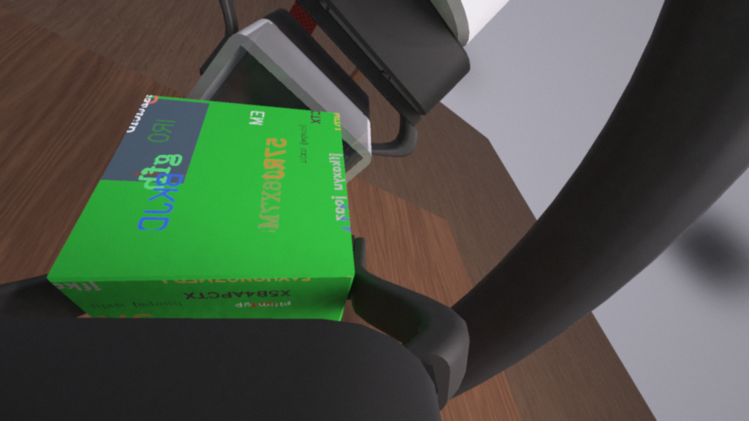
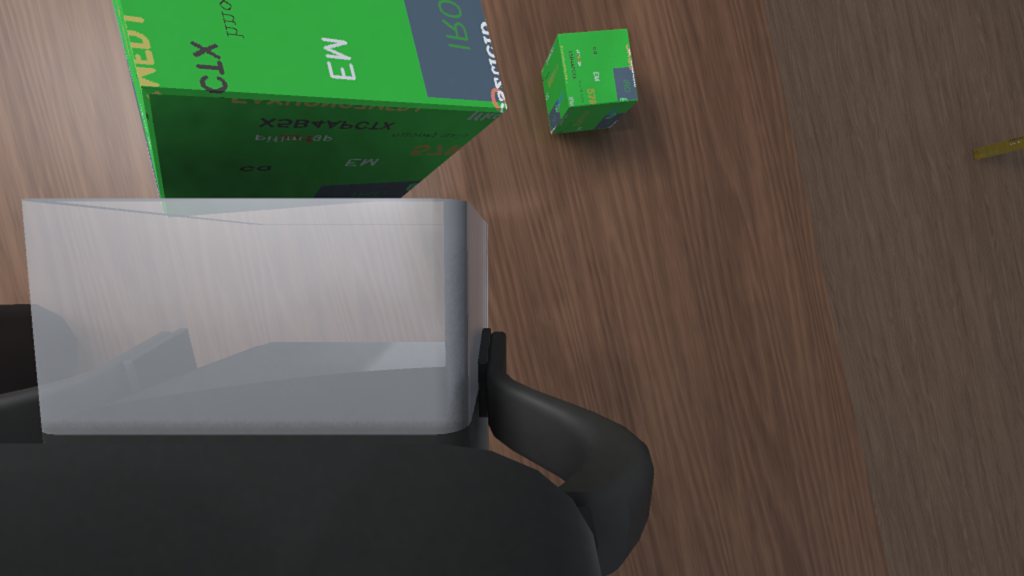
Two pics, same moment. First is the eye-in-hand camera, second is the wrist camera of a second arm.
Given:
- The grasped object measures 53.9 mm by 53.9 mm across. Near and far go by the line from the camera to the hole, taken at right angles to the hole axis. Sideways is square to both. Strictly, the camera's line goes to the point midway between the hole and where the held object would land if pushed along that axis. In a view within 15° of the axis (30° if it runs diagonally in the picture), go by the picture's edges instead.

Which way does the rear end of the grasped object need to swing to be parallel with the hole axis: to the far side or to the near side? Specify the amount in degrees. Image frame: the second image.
near side, 10°
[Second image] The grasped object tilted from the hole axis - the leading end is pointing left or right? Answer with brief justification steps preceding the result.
Leading end at [325, 168]
30 mm back along its center line: [289, 23]
If it were straight, that would be at [319, 10]
The difference has a component of 32.0 px left
At about 5.65 px/mm, that's 32.0 / 5.65 = 5.7 mm
Its rear end leans asin(5.7 / 30) = 11° that way, so its leading end points right
Answer: right
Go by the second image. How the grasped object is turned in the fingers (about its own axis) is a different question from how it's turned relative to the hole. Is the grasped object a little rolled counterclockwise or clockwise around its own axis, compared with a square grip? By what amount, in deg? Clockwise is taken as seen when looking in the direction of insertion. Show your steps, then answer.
Across its leading end, its midline runs from [161, 173] to [440, 165]
Square in the fingers, that would run from [163, 161] to [429, 172]
So it's rolled about 11° clockwise
Answer: clockwise, 11°
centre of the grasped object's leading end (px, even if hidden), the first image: [256, 169]
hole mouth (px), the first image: [262, 156]
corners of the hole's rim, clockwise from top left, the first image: [240, 44], [363, 157], [277, 232], [158, 154]
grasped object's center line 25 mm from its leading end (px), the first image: [248, 224]
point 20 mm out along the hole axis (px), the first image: [247, 184]
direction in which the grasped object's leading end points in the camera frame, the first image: [-0.12, -0.77, 0.62]
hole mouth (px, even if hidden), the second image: [327, 216]
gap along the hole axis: 9.5 mm
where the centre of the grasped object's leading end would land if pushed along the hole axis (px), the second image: [326, 216]
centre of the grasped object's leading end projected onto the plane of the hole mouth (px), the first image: [262, 156]
